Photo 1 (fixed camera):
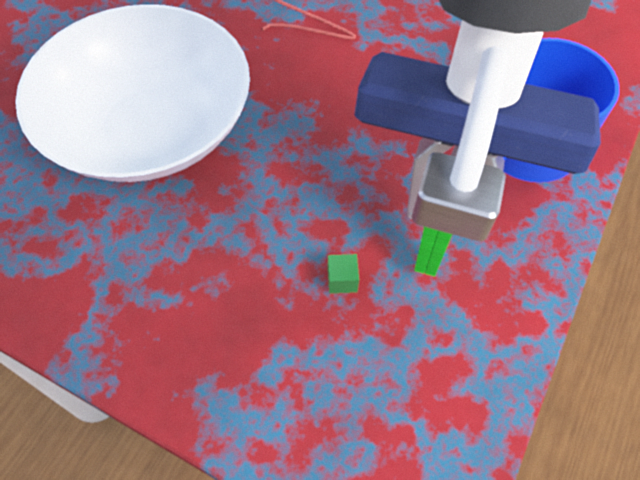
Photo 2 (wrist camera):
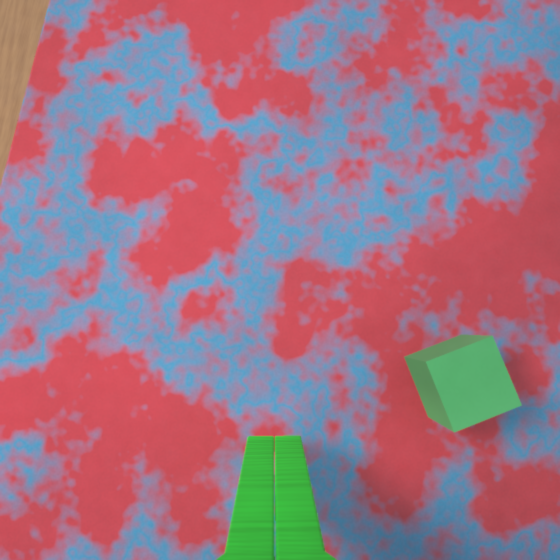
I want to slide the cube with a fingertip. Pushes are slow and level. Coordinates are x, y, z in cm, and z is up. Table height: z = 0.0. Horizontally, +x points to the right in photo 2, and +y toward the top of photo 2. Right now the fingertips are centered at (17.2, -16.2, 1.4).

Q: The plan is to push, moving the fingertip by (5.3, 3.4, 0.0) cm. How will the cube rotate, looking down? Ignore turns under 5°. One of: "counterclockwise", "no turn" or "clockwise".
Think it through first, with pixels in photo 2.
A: The push goes from (274, 467) to (441, 354).
In photo 2, it goes mostly right.
The center of mass is at (458, 379). Projected to the push's height, it's at (462, 380).
The push's line passes above the center of mass.
Pushing right, above the center of mass, turns it clockwise.
Answer: clockwise
